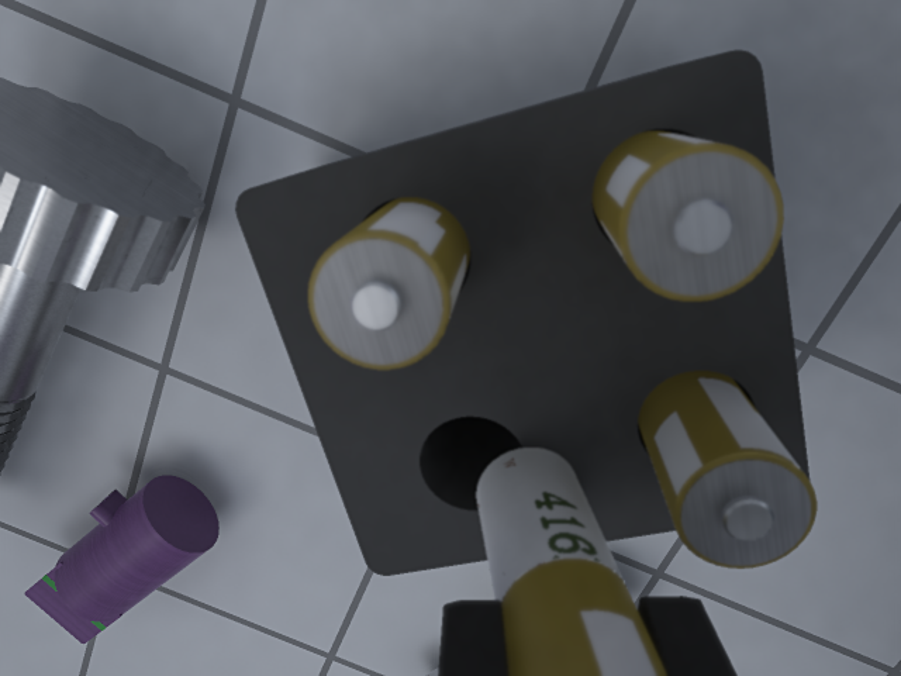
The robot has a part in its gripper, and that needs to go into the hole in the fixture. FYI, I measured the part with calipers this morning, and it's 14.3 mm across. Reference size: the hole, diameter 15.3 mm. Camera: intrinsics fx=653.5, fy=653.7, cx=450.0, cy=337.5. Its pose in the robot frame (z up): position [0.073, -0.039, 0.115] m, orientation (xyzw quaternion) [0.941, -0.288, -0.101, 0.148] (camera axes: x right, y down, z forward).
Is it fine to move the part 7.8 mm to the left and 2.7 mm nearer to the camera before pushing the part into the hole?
No. Swing the part's tail end 10° to the left, pivoting on its leading end. Then make that move, and guide it straight in.
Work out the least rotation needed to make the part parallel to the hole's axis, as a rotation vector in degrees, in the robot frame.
[-6, -8, 0]
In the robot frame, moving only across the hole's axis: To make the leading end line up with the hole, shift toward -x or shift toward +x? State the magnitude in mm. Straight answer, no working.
-x, 4.6 mm
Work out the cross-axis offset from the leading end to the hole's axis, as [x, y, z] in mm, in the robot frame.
[-4.6, 6.9, 0.0]
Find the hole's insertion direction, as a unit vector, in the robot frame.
[0.00, 0.00, -1.00]
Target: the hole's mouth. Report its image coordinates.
[472, 464]
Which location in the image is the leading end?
[526, 490]
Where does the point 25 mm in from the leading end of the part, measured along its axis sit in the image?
[568, 624]
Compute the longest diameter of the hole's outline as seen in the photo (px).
108 px
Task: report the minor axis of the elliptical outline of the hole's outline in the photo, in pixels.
93 px
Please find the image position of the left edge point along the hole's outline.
[419, 460]
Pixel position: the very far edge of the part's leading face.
[523, 533]
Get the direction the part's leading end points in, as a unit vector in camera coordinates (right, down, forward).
[-0.07, -0.34, 0.94]
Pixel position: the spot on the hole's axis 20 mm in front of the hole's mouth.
[459, 556]
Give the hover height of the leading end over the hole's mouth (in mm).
1.2 mm
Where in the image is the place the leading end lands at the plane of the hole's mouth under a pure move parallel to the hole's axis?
[526, 486]
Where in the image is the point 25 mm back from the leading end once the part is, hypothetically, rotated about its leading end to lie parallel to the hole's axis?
[527, 623]
